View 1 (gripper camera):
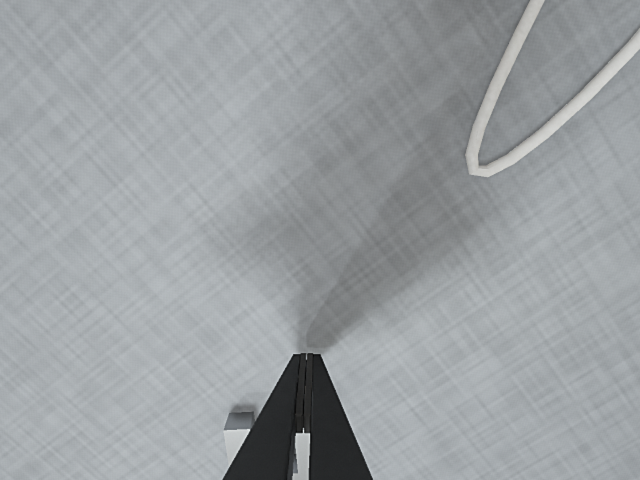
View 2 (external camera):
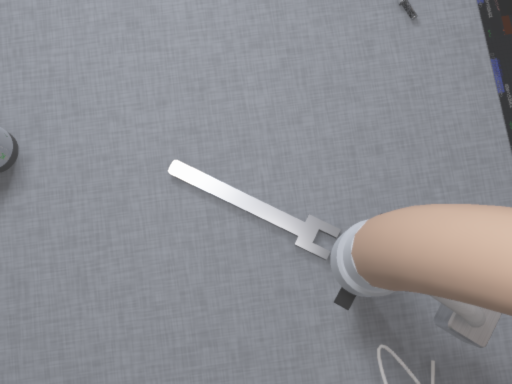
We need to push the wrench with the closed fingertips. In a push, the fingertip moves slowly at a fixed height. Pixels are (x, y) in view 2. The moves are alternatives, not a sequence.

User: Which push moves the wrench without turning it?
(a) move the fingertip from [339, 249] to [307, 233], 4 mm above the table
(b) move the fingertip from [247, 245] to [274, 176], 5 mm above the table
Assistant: (a)
